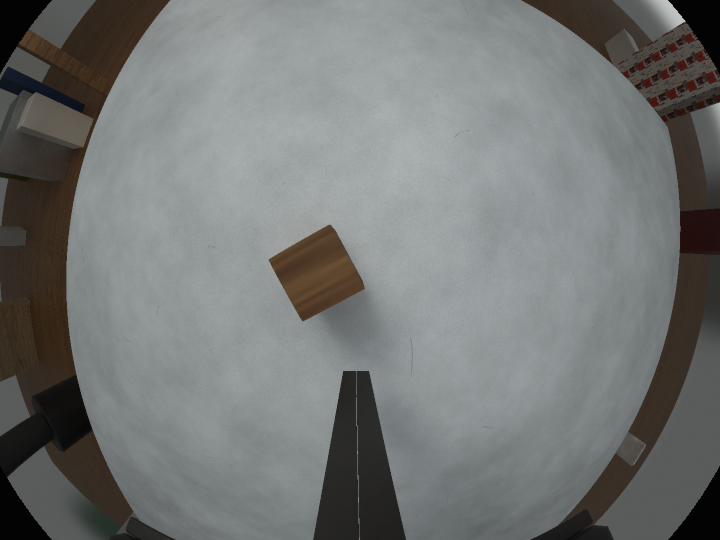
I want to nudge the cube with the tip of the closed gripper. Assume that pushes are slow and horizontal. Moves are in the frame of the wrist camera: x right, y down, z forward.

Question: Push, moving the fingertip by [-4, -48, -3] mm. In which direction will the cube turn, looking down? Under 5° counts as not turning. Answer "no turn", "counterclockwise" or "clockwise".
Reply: counterclockwise

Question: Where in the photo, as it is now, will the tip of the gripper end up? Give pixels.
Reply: [345, 264]

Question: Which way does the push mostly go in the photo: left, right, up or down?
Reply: up

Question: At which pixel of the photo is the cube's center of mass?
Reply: [320, 271]
